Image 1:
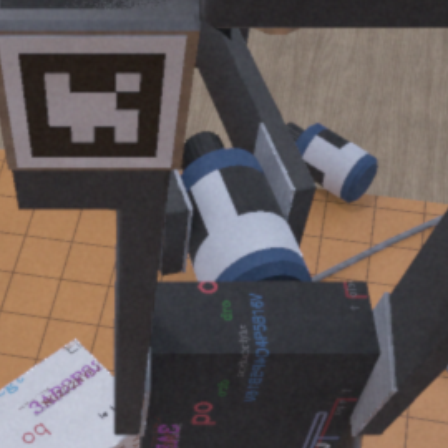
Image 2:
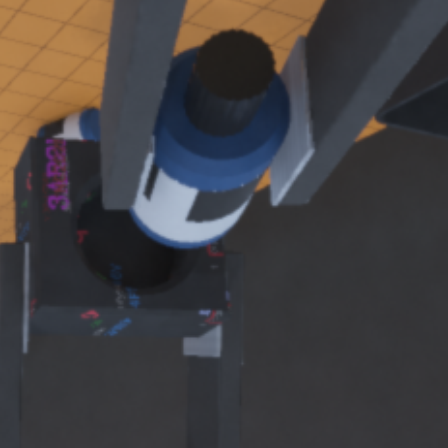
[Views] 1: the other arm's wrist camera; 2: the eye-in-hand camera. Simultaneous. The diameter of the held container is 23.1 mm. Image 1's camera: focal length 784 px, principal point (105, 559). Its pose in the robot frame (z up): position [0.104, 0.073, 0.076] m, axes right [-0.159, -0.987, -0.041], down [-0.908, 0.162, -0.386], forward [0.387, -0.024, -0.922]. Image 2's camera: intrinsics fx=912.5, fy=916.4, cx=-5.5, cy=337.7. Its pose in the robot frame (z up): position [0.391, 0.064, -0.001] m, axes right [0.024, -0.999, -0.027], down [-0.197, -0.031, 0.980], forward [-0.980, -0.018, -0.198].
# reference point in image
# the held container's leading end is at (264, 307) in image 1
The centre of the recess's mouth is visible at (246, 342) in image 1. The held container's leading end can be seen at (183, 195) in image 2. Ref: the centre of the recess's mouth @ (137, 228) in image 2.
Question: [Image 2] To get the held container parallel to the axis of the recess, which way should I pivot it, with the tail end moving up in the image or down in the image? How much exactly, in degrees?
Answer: 2° up

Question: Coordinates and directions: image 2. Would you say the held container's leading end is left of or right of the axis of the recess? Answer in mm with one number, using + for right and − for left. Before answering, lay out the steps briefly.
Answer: Leading end at (183, 195), recess at (137, 228)
Gap along the axis ≈ 12.4 mm
Pushed straight in, it lands at (161, 218)
Its miss has a component of 24.7 px right
Scale that way ≈ 4.51 px/mm
Offset = 24.7 / 4.51 = 5.5 mm
Answer: 5.5

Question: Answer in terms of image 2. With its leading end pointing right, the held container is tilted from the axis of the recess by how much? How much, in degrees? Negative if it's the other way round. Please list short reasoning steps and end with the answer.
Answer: Leading end at (183, 195)
50 mm back along its center line: (233, 69)
If it were straight, that would be at (310, 63)
The difference has a component of 74.0 px left
At about 6.35 px/mm, that's 74.0 / 6.35 = 11.7 mm
Its tail end leans asin(11.7 / 50) = 14° that way, so its leading end points right
Answer: 14

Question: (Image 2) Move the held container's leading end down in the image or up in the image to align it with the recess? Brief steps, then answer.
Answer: Leading end at (183, 195), recess at (137, 228)
Gap along the axis ≈ 12.4 mm
Pushed straight in, it lands at (161, 218)
Its miss has a component of 11.8 px up in the image
Scale that way ≈ 4.45 px/mm
Offset = 11.8 / 4.45 = 2.7 mm
Answer: Down
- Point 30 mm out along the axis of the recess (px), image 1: (236, 241)
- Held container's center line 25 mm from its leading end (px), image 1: (231, 227)
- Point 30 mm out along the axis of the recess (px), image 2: (192, 169)
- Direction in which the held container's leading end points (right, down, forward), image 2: [0.05, 0.22, 0.97]
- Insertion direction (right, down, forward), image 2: [-0.18, 0.24, 0.95]
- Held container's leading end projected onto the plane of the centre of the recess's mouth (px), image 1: (270, 350)

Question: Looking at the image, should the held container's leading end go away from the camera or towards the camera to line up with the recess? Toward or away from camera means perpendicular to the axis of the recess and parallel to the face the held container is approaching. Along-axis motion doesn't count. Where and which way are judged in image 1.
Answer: Towards

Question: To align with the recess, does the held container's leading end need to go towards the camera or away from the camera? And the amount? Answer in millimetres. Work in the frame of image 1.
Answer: 3.8 mm towards
